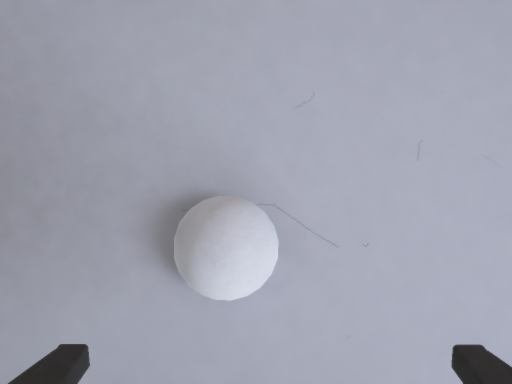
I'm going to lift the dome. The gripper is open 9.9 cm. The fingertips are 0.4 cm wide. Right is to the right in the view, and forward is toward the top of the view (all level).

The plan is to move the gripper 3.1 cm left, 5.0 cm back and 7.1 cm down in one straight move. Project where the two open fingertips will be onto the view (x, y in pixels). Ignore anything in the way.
(90, 370) and (308, 370)

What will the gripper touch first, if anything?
The table

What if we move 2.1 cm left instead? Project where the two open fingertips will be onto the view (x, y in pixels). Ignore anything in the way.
(13, 354) and (371, 355)

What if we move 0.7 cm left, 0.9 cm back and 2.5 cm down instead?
(98, 337) and (395, 338)
